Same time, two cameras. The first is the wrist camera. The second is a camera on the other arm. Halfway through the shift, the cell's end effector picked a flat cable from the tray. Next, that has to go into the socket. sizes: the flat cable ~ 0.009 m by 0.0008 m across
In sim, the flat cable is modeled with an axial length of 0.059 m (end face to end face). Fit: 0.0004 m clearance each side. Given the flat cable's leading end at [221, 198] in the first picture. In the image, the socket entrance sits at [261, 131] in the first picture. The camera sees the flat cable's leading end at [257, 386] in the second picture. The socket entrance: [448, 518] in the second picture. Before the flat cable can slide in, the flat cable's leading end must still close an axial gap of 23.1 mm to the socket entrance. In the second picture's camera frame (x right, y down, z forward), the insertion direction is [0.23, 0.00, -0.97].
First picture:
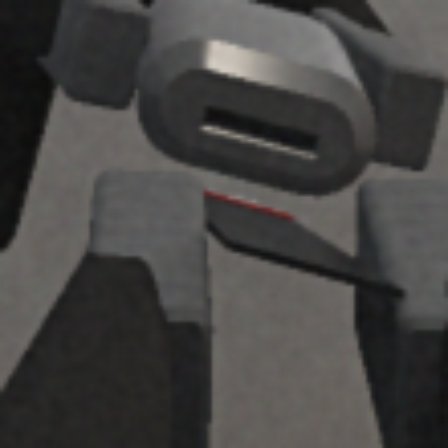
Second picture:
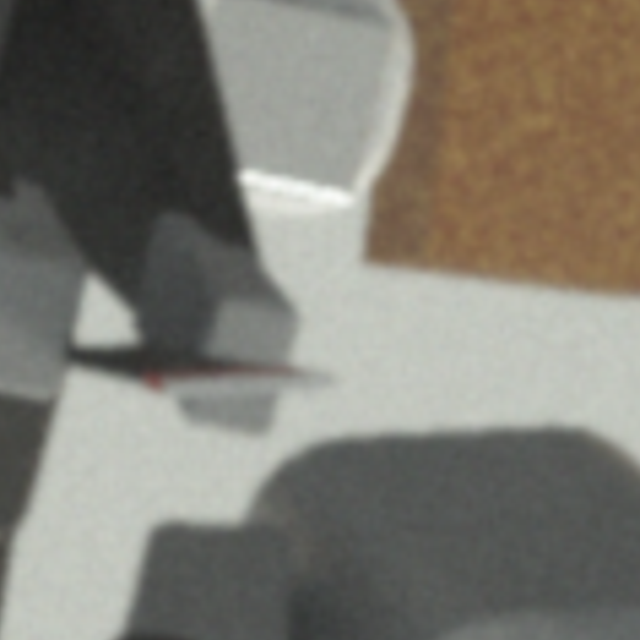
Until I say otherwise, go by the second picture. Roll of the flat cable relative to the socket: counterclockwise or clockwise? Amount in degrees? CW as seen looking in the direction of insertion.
1° clockwise
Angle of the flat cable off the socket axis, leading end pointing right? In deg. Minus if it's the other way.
1
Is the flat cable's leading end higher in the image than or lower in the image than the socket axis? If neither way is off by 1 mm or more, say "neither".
neither
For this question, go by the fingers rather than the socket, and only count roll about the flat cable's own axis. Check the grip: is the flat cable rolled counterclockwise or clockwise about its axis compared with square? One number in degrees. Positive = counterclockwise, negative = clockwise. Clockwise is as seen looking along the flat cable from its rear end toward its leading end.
-14
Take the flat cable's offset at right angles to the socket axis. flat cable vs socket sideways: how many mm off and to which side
4.3 mm, left
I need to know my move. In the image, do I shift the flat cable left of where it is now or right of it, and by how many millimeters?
Right of it, 4.3 mm
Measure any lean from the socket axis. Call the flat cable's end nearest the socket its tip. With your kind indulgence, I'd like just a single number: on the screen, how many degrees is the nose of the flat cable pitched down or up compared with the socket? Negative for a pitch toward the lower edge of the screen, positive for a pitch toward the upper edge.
+12°
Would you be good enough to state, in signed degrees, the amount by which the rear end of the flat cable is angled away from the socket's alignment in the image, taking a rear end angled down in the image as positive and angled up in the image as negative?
+12°
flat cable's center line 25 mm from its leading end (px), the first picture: [252, 221]
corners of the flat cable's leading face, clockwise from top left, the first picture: [164, 176], [280, 209], [277, 219], [161, 186]
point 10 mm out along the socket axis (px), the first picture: [268, 161]
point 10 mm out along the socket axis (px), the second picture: [394, 459]
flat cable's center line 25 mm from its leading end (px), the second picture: [169, 367]
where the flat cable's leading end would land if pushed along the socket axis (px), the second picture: [361, 510]
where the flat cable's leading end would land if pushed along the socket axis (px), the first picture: [210, 125]
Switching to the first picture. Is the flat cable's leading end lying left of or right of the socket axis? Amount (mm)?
4.3 mm left
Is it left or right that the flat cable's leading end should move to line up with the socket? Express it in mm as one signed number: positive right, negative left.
4.3
